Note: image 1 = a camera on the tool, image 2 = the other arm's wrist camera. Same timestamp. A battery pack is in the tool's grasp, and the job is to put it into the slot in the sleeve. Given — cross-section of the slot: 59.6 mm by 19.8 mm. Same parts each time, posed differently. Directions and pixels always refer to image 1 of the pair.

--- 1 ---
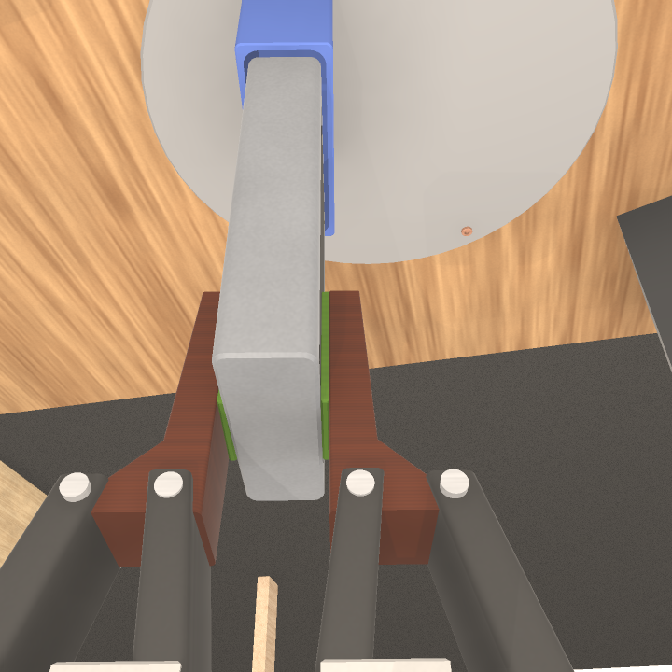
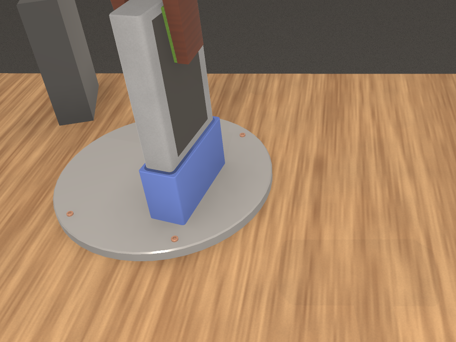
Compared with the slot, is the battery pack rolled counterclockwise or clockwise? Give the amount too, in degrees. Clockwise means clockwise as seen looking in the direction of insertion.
0.0°

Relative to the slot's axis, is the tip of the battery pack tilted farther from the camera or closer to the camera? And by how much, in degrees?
0.0°

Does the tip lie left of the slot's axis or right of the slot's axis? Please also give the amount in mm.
0.0 mm

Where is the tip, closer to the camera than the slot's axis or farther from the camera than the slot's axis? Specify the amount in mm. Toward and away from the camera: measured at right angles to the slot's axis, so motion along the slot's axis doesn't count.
0.0 mm
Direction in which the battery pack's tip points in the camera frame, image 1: [-0.01, -0.80, 0.60]
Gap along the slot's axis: 0.2 mm

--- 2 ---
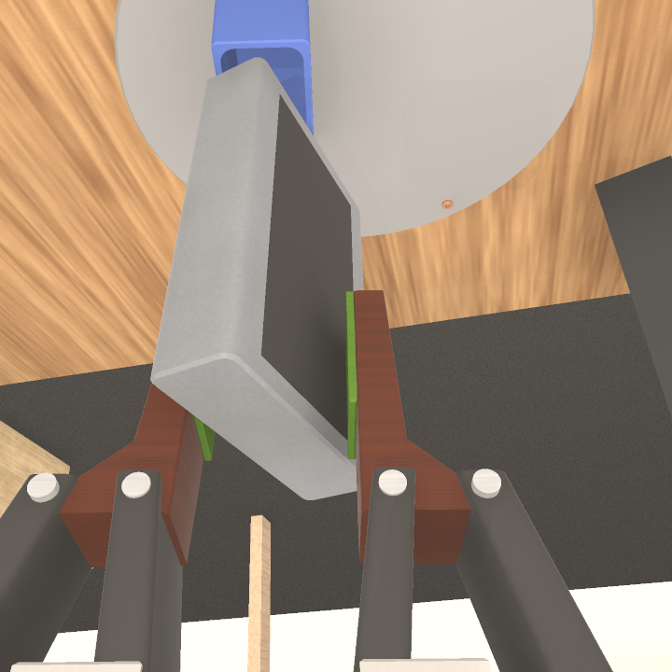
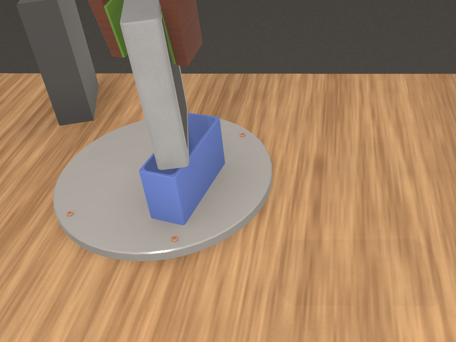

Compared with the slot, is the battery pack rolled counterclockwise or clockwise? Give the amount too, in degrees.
Counterclockwise, 26.0°

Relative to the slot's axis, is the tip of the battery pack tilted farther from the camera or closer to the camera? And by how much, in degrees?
Farther, 5.0°

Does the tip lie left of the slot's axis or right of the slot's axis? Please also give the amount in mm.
Right, 5.0 mm

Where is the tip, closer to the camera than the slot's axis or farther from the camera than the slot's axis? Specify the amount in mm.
Farther, 0.3 mm
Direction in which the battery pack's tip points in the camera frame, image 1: [-0.01, -0.80, 0.60]
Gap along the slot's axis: 2.9 mm
